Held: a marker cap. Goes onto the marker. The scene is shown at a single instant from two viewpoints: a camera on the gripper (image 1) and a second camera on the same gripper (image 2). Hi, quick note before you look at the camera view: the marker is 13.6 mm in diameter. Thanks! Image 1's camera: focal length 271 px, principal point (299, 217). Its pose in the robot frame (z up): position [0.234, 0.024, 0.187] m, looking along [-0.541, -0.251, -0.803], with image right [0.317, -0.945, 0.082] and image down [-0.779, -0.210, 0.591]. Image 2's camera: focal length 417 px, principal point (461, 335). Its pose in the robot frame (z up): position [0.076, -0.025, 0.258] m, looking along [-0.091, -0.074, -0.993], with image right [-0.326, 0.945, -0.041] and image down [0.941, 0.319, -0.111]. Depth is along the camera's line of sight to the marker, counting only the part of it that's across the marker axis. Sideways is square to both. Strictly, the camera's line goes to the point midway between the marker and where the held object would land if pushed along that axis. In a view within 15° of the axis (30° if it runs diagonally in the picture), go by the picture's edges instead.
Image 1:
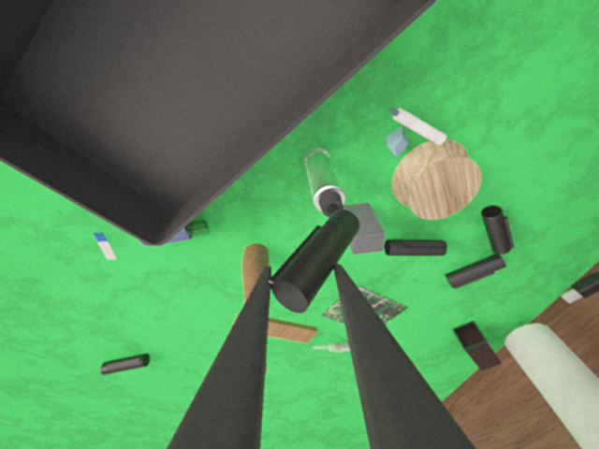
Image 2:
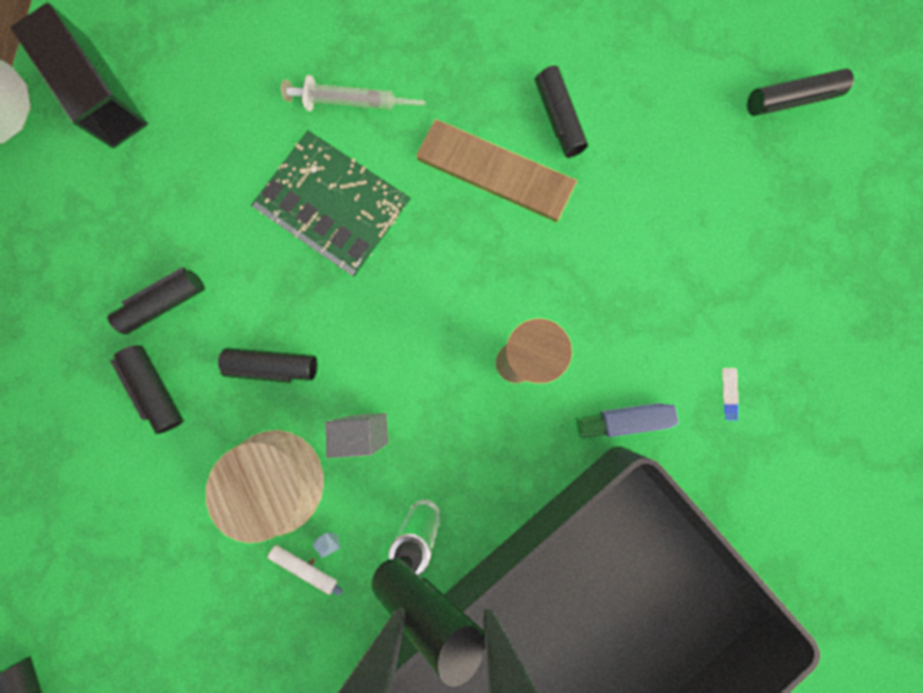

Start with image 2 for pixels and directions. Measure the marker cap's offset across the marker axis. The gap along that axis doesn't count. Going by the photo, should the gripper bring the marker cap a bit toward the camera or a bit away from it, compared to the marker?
A bit toward the camera, 2 mm.
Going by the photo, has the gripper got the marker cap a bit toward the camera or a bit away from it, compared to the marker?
A bit away from the camera, 2 mm.
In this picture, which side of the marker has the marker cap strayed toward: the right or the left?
It has strayed toward the left.
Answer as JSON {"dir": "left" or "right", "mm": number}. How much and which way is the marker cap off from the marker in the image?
{"dir": "left", "mm": 4}
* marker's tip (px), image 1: (334, 214)
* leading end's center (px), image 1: (345, 222)
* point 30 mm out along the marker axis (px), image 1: (346, 253)
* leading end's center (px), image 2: (389, 578)
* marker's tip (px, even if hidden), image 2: (403, 569)
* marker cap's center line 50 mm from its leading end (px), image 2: (453, 646)
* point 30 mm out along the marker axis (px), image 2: (388, 606)
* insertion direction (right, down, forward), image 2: [0.04, 0.11, 0.99]
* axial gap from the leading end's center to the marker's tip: 8 mm
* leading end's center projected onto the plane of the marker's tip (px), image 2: (393, 569)
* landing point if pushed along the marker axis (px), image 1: (342, 213)
